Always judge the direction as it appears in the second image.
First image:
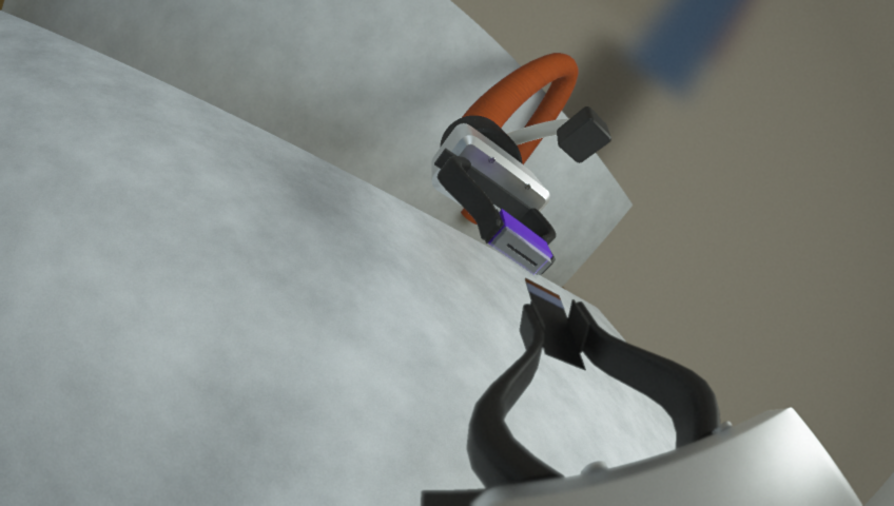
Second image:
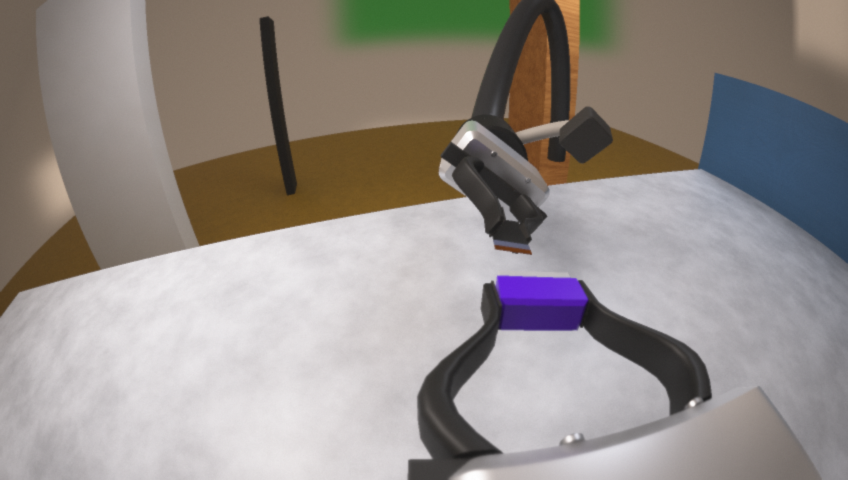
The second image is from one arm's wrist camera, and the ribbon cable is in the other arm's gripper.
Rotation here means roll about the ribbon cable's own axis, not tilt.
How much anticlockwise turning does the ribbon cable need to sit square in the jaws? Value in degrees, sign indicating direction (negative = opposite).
-28
